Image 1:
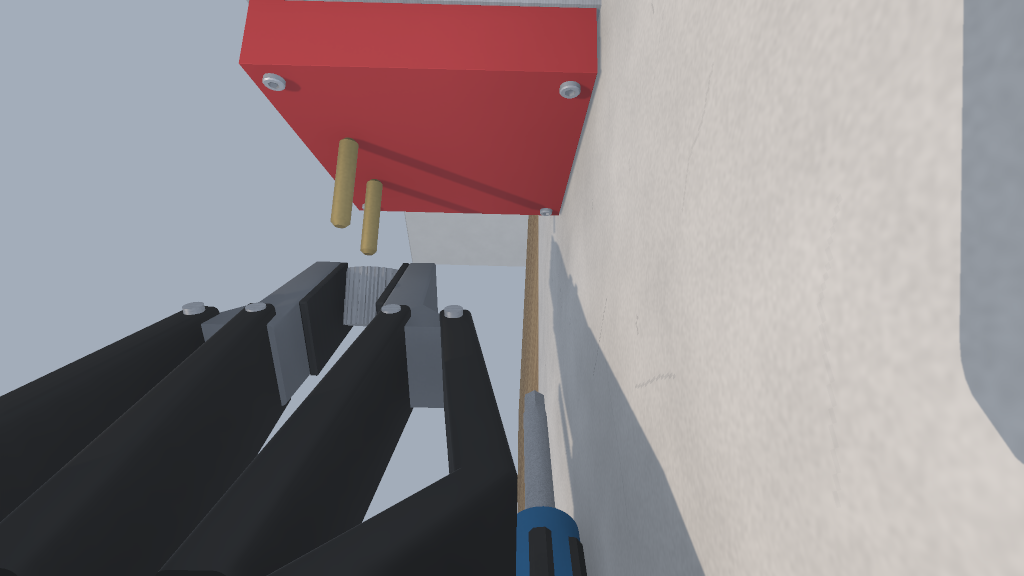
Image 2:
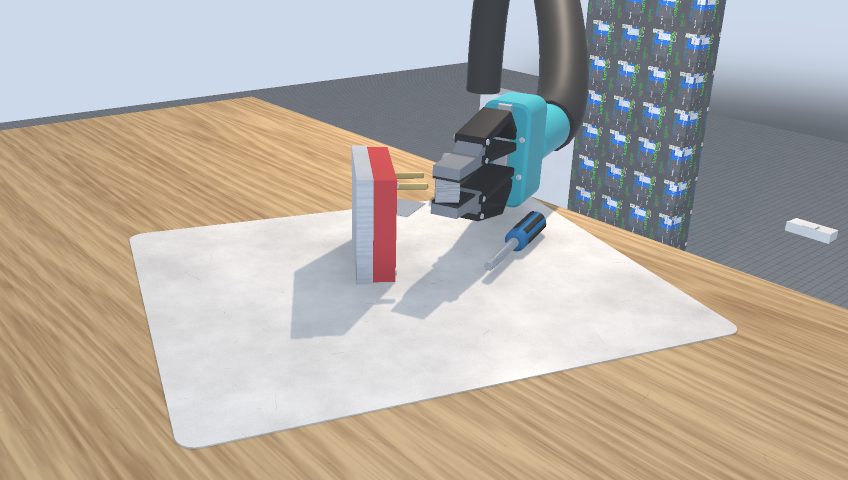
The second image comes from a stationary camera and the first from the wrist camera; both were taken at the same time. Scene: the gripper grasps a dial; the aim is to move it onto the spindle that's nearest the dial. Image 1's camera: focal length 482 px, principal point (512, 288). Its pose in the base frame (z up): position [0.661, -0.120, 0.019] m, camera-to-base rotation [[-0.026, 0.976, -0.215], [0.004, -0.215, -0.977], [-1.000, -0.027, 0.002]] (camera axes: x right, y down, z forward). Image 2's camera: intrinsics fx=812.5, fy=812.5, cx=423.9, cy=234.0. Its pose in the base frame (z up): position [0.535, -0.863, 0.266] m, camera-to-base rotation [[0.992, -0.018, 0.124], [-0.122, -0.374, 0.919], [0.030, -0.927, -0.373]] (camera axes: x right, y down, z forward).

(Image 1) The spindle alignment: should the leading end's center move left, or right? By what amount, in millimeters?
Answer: 3.2 mm left

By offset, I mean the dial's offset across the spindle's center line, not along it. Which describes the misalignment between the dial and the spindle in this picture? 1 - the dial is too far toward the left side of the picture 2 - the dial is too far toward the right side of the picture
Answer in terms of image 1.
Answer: 2

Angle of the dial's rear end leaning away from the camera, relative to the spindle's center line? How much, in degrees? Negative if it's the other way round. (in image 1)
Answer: 5

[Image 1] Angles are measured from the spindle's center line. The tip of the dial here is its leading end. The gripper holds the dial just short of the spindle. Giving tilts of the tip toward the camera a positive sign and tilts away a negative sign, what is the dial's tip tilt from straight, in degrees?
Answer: +5°

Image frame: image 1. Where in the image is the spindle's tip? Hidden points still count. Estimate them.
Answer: (368, 254)

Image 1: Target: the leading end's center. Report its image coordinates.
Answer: (376, 271)

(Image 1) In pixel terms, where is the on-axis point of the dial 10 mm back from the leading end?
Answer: (374, 300)

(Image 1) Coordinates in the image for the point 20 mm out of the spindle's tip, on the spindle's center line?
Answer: (362, 313)

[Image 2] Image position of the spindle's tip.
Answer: (428, 186)

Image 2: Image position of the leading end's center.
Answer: (435, 190)

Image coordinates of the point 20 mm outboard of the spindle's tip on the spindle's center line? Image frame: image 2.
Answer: (453, 185)

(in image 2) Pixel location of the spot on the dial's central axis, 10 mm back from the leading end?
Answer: (448, 190)

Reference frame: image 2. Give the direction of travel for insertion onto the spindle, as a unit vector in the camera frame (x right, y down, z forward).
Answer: [-0.99, 0.02, -0.12]

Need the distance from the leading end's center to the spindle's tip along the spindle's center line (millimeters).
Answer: 5.8

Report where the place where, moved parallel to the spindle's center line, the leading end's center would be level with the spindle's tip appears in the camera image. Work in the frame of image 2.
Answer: (427, 190)

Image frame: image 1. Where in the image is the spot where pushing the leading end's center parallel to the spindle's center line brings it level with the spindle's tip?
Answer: (377, 254)

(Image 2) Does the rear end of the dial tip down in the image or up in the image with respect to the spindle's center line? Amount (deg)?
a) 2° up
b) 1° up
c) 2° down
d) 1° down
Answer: c

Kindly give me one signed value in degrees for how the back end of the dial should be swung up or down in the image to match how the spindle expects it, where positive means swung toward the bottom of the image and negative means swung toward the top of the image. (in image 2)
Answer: -2°
